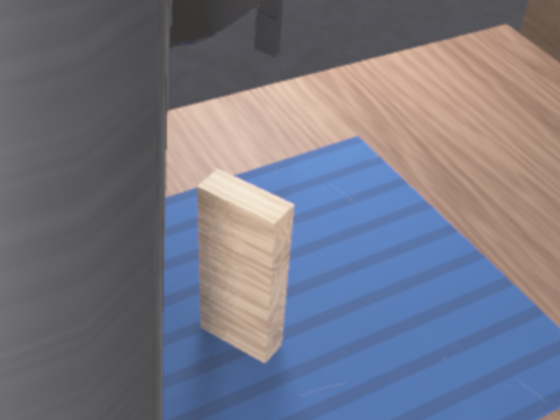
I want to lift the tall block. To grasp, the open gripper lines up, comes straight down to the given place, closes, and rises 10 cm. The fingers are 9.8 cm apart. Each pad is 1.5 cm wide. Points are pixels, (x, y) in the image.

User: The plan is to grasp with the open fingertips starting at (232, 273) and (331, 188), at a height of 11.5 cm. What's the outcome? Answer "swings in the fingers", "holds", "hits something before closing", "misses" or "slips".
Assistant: holds
